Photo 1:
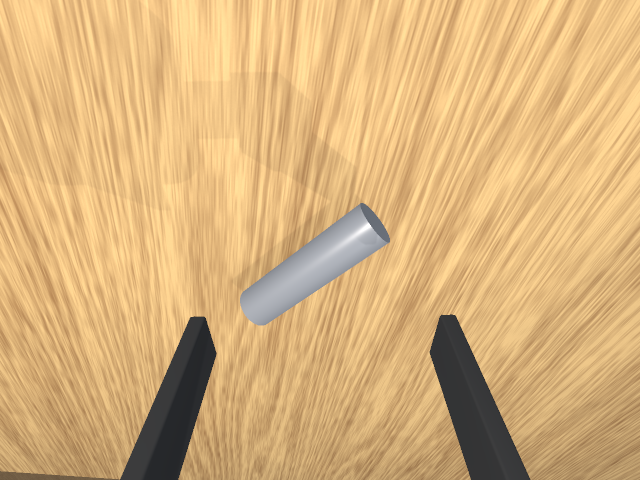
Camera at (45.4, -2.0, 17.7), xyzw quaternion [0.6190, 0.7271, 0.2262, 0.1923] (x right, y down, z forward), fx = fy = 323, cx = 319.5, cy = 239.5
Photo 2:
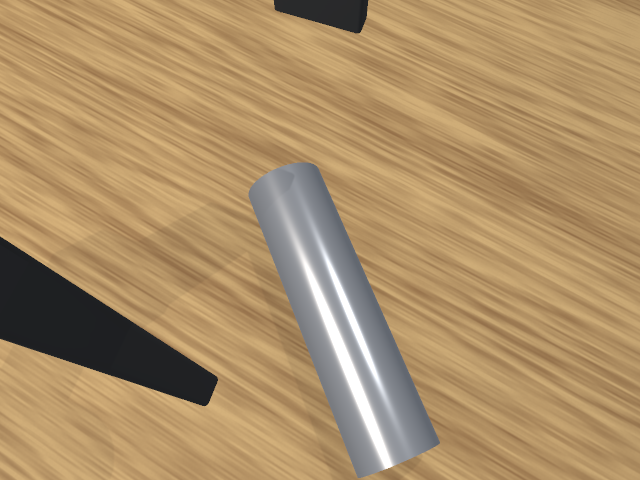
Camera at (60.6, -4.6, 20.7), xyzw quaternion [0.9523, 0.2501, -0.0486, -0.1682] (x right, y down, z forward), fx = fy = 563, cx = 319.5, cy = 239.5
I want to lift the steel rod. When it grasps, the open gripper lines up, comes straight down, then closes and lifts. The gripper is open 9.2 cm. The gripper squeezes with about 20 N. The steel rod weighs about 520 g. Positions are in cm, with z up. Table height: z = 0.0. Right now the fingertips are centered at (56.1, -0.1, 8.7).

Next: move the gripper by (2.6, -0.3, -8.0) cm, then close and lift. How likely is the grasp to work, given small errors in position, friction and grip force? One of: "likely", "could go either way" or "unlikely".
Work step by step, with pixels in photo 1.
Open fingertips: (241, 261) and (380, 260)
Their height above the table: 0.8 cm
Way in: clear.
The fingers overlap it by 2.1 cm from their tips.
Width at the pads: 6.2 cm
Once gripped, the pads press on it head-on.
Weight: about 520 g
Center of mass: (310, 268), 0.2 cm horizontally from the middle of where it's gripped
The pads can hold that.
Answer: likely

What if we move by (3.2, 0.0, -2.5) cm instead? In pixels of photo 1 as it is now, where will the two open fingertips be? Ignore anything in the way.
(227, 334) and (398, 333)

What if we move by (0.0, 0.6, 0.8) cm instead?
(222, 352) and (453, 350)
